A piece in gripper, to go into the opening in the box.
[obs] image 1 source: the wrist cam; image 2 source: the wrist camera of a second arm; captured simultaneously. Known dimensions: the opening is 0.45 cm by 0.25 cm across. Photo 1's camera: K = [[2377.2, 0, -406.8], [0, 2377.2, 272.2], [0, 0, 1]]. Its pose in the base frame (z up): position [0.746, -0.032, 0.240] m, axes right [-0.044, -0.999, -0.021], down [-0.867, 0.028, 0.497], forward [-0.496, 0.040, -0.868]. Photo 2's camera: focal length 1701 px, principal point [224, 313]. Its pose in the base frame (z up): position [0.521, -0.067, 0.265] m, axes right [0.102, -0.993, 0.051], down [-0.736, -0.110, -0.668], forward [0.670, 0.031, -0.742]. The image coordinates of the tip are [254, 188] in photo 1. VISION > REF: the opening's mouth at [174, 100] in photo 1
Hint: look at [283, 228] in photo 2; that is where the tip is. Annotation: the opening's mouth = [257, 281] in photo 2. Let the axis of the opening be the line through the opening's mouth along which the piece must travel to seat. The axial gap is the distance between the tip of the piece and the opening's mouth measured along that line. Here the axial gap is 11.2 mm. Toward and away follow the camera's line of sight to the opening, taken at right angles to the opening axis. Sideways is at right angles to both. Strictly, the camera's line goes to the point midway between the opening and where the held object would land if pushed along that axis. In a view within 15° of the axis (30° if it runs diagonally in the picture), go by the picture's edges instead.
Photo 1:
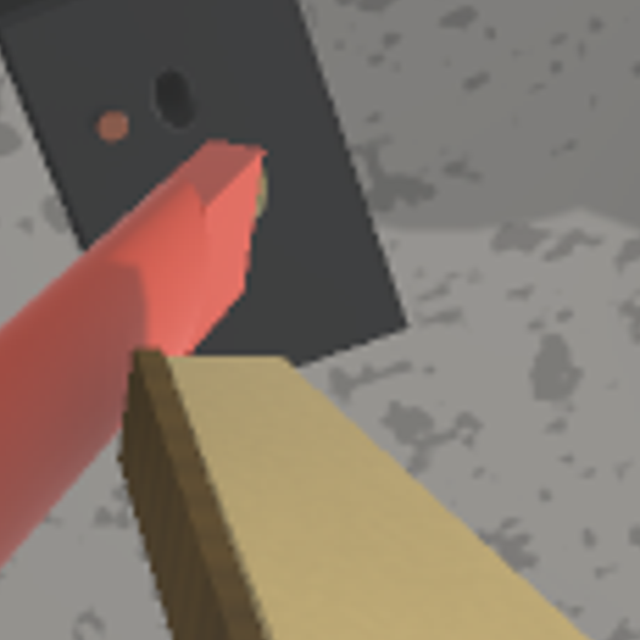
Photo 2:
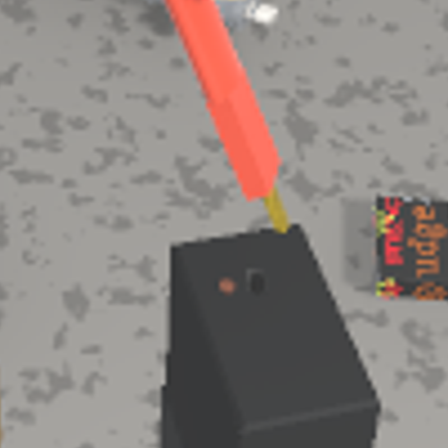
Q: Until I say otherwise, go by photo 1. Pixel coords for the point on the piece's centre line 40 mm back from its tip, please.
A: [69, 377]
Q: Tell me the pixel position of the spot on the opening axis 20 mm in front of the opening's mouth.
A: [240, 249]
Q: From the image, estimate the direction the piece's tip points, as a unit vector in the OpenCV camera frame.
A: [0.45, -0.25, 0.85]
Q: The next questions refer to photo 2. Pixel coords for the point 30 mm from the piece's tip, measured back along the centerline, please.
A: [199, 24]
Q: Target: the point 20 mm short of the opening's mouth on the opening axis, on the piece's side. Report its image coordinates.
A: [267, 173]
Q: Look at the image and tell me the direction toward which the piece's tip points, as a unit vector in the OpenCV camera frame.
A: [0.36, 0.80, 0.49]
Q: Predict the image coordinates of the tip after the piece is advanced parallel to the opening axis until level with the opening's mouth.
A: [277, 287]
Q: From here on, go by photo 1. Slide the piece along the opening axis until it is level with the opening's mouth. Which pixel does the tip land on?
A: [216, 107]
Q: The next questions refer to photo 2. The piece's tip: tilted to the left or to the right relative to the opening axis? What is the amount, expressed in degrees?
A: right, 25°
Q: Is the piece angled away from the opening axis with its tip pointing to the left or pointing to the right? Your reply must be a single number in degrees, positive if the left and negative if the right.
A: -25
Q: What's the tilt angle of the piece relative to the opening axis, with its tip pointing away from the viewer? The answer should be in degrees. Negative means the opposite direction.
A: -15
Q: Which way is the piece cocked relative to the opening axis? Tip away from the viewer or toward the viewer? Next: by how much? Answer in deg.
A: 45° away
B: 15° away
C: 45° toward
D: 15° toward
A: D
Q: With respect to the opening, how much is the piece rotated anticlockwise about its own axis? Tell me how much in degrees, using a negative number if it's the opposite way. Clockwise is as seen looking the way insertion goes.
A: -25
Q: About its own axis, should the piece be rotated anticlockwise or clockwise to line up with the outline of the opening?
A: anticlockwise
